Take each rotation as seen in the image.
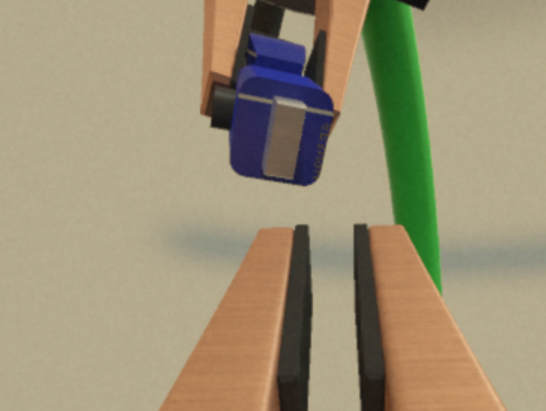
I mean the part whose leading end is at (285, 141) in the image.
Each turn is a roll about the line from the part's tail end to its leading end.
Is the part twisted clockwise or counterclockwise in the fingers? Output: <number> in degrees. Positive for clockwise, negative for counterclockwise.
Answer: -6
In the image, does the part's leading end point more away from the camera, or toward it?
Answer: Toward
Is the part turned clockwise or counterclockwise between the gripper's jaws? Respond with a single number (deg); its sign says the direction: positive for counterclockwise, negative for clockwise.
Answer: 6
